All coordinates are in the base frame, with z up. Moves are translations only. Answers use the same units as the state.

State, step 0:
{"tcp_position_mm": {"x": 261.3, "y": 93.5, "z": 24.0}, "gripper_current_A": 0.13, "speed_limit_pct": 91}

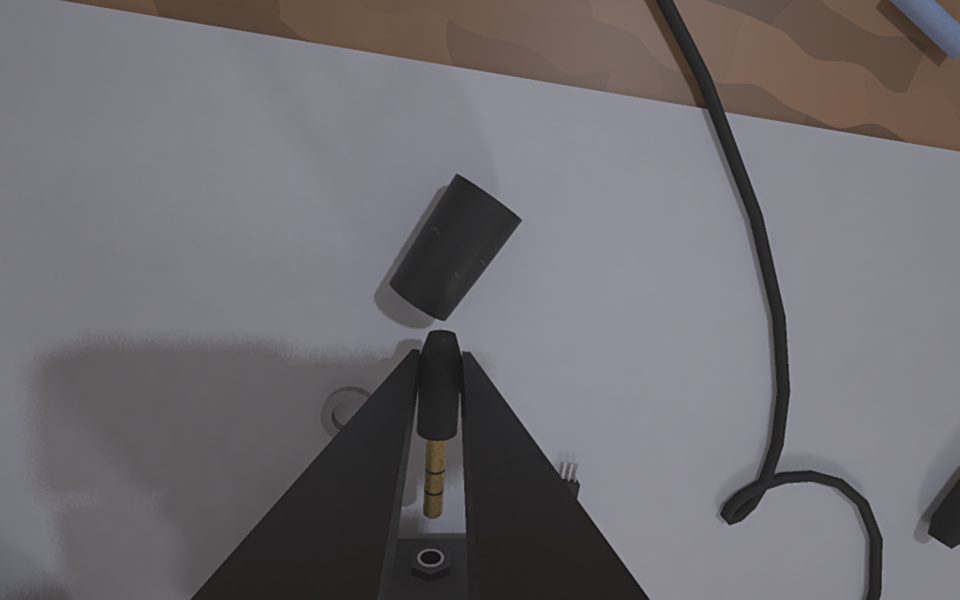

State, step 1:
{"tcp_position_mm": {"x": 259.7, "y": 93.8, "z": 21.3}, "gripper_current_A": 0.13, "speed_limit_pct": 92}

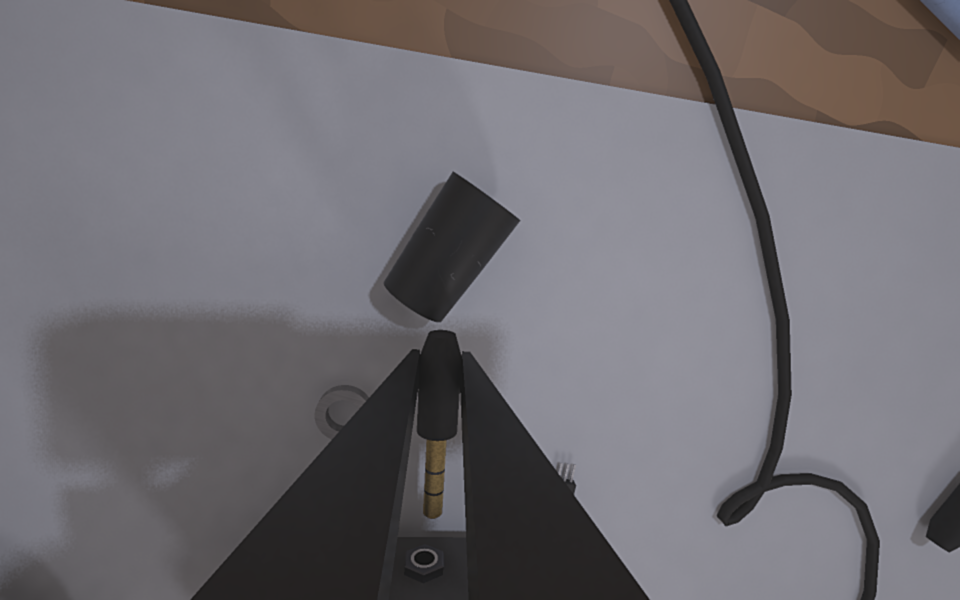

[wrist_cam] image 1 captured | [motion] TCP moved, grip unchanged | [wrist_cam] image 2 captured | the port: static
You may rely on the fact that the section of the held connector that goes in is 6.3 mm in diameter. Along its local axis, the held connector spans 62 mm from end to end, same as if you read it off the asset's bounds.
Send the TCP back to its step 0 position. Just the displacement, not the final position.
{"x": 1.6, "y": -0.3, "z": 2.7}
